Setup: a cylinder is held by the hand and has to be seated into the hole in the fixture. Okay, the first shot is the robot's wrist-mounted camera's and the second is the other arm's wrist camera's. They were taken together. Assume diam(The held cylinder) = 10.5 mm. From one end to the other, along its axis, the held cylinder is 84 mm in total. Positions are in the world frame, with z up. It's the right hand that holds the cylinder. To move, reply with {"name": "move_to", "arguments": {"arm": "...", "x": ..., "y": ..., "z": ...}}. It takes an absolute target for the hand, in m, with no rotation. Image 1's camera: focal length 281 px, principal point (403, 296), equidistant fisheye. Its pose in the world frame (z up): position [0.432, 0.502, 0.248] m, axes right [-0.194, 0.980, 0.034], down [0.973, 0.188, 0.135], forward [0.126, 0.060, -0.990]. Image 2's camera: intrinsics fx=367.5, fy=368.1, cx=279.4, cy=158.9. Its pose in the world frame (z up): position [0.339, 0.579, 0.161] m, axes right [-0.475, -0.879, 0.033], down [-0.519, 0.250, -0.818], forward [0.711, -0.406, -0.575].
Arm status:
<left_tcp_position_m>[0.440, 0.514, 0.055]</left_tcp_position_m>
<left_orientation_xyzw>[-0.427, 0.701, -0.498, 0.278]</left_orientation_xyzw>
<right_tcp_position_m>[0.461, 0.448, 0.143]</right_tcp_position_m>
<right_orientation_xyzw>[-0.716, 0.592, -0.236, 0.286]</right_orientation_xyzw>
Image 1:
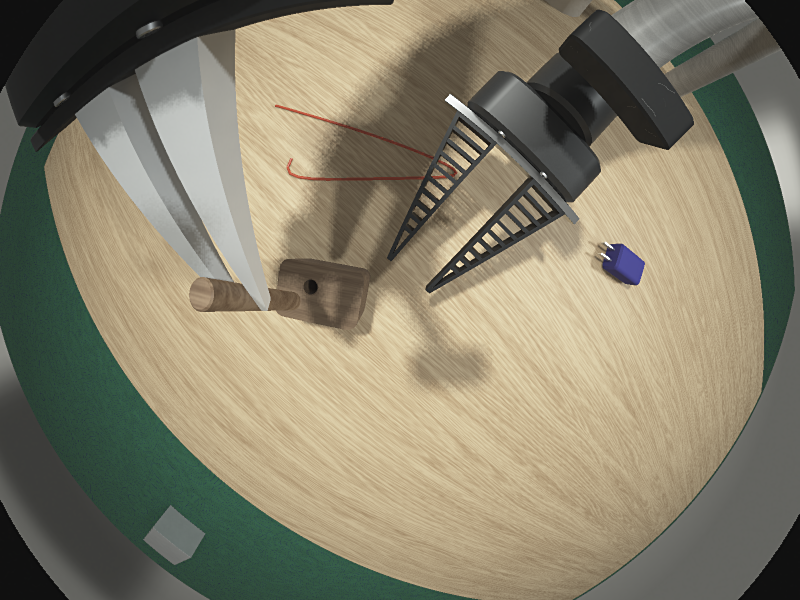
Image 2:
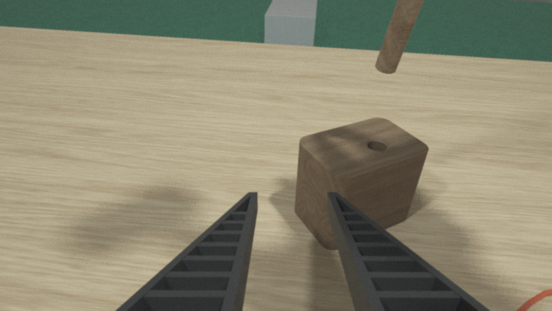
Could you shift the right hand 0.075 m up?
{"name": "move_to", "arguments": {"arm": "right", "x": 0.461, "y": 0.448, "z": 0.218}}
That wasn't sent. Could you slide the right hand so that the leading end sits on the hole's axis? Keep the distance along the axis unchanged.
{"name": "move_to", "arguments": {"arm": "right", "x": 0.458, "y": 0.445, "z": 0.143}}
